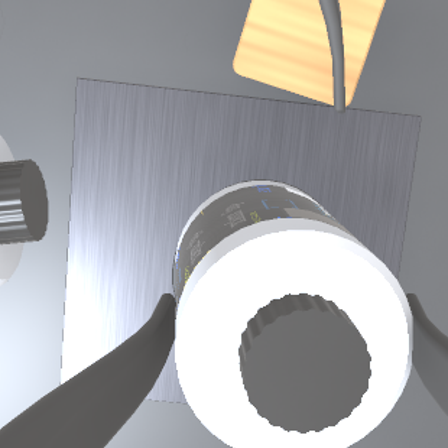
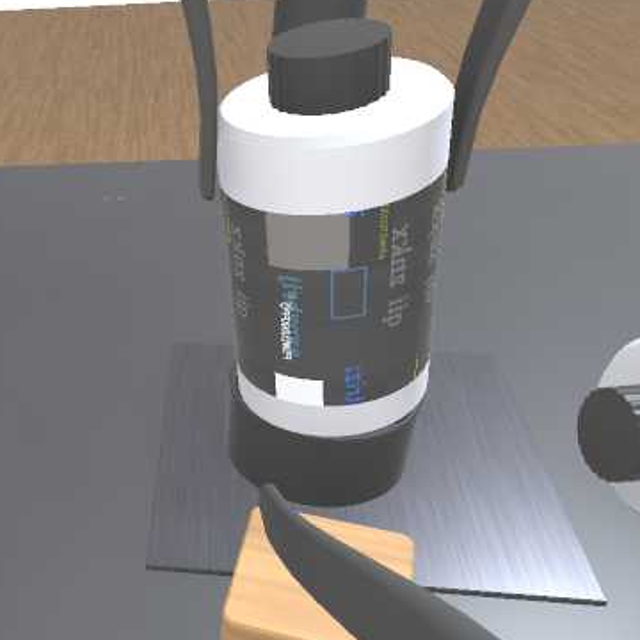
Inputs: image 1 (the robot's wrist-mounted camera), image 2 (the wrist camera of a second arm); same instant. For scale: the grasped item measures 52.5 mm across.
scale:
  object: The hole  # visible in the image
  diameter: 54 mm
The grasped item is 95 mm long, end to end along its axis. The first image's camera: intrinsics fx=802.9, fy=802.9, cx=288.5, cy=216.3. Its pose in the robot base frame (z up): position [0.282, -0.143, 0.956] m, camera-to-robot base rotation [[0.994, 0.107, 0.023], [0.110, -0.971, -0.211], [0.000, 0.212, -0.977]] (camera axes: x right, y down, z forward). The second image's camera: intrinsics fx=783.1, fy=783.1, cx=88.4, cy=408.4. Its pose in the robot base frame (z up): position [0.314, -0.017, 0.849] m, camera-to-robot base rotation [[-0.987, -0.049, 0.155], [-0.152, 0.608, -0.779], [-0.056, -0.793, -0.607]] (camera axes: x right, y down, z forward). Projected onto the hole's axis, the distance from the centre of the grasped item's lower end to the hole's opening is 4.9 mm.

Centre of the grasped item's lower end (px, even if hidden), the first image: (259, 262)
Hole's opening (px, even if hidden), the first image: (259, 278)
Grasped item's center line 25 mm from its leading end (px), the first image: (268, 282)
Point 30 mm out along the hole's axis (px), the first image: (255, 308)
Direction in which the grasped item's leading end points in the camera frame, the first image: [-0.14, -0.18, 0.97]
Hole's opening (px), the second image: (323, 380)
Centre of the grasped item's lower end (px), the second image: (329, 381)
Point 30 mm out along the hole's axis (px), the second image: (337, 293)
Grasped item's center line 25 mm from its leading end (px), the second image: (329, 309)
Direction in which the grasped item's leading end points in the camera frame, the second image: [0.19, 0.76, 0.62]
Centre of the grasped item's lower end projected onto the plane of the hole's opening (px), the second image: (327, 394)
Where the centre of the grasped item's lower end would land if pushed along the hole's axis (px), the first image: (259, 257)
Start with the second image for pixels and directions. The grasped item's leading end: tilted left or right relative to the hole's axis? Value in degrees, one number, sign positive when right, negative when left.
7
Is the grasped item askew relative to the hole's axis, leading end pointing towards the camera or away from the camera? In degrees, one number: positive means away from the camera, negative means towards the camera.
4
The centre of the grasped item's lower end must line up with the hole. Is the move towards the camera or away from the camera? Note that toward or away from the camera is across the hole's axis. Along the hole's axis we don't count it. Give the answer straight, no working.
Away
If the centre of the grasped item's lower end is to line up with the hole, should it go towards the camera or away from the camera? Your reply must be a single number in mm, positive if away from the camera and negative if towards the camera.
6.8
